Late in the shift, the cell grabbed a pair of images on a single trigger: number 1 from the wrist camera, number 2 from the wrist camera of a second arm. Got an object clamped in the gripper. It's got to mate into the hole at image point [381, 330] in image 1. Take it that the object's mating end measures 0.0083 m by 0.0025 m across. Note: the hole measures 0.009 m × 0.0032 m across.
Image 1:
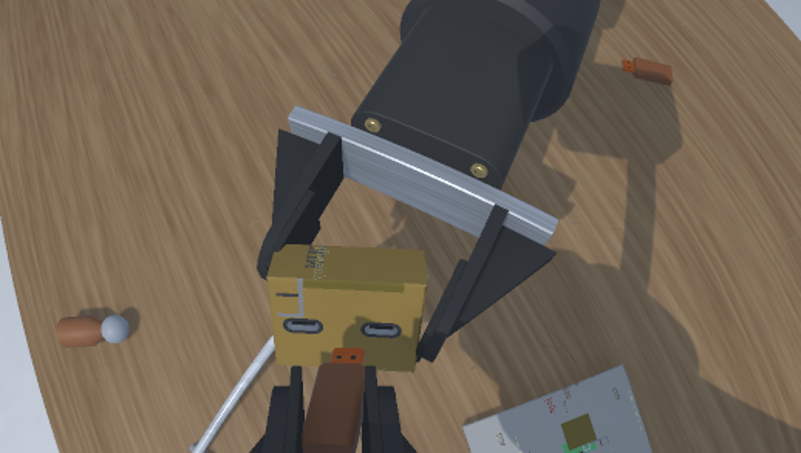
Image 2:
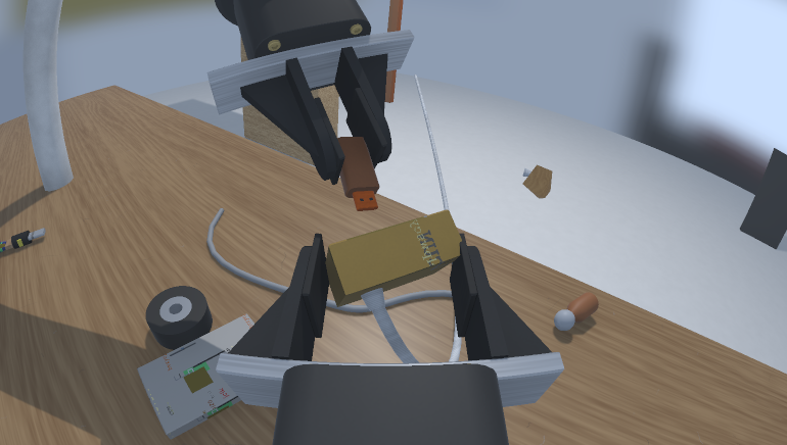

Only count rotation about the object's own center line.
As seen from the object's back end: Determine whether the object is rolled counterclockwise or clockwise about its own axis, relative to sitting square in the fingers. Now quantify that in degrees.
12 degrees counterclockwise
